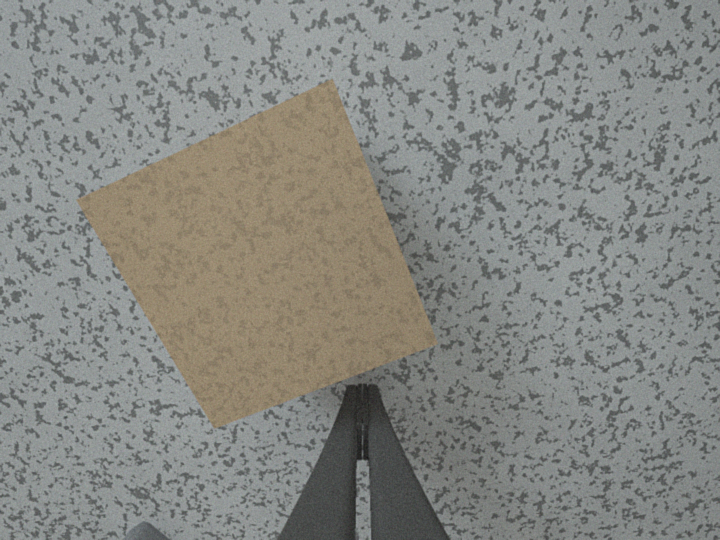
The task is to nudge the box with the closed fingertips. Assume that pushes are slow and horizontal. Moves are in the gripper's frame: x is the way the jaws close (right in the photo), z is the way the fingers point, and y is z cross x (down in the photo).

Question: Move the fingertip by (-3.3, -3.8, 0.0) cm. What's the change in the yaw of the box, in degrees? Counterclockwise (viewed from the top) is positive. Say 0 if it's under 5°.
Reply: -23

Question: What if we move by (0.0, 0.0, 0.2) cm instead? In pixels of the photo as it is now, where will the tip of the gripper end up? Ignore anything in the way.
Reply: (362, 396)
